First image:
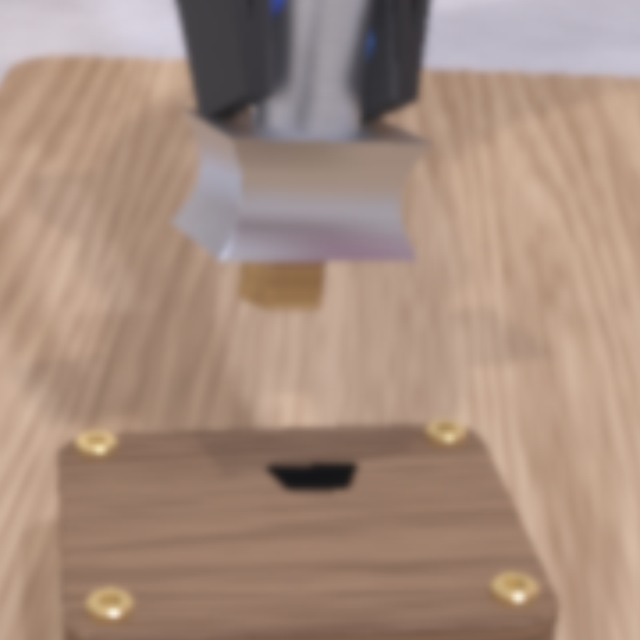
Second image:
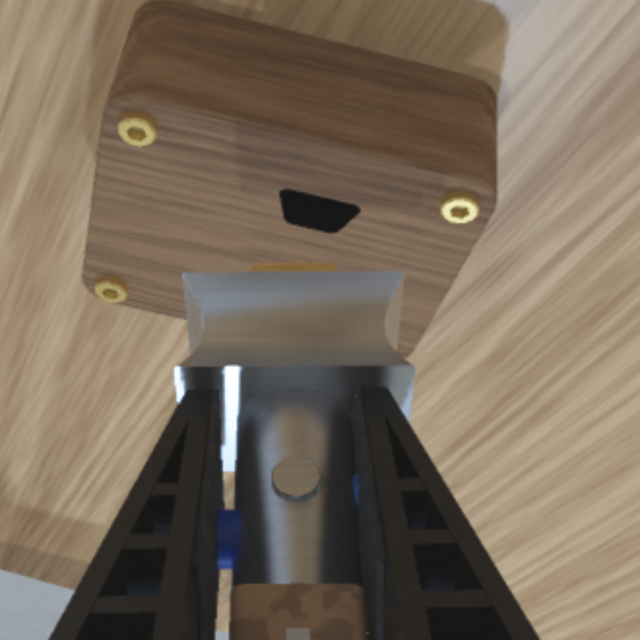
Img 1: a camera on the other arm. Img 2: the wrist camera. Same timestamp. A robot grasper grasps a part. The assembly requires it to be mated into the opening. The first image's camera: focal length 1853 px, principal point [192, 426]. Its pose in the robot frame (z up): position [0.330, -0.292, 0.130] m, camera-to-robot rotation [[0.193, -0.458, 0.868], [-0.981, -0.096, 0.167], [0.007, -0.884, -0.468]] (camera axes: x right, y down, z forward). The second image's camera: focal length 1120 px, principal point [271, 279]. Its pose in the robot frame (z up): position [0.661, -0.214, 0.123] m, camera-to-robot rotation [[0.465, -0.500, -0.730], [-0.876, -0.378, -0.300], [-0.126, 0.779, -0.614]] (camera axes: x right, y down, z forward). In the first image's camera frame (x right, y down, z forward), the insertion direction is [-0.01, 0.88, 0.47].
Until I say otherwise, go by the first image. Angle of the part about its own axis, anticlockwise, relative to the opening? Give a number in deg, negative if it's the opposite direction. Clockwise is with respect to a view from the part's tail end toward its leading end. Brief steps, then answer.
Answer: Across its leading end, its midline runs from [247, 304] to [323, 304]
Matched to the opening, that would run from [244, 301] to [326, 306]
So it's rolled about 13° anticlockwise
Answer: 13
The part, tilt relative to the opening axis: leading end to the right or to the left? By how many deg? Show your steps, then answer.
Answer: Leading end at [285, 304]
30 mm back along its center line: [310, 76]
If it were straight, that would be at [293, 83]
The difference has a component of 17.0 px to the right
At about 7.98 px/mm, that's 17.0 / 7.98 = 2.1 mm
Its tail end leans asin(2.1 / 30) = 4° that way, so its leading end points to the left
Answer: 4° left
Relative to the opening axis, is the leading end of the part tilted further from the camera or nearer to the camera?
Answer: nearer
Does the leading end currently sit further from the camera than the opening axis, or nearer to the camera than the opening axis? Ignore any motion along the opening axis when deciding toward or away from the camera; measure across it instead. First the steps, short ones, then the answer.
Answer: The first image: leading end at [285, 304], opening at [314, 477]
The second image: leading end at [292, 280], opening at [315, 213]
Let g be the gap along the axis, d the offset away from the first image's camera, and s the offset to the right in the first image
s ≈ -4.7 mm
In the first image it looks 22.6 mm out along the axis: 0.87 g + 0.49 d + 0.01 s = 22.6
In the second image it looks 9.3 mm out along the axis: 0.75 g - 0.63 d + 0.2 s = 9.3
Solving: g = 21.1 mm, d = 8.8 mm
Answer: further
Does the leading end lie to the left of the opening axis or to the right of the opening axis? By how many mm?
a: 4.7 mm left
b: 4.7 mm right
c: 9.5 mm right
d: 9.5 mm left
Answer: a
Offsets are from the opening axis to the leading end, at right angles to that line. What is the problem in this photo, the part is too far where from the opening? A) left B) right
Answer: A
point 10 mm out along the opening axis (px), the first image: [317, 410]
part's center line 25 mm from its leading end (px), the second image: [294, 429]
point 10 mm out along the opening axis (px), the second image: [308, 263]
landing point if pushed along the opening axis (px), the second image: [309, 167]
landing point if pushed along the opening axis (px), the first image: [281, 444]
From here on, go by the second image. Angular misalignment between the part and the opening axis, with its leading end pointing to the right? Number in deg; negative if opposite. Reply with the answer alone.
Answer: -6
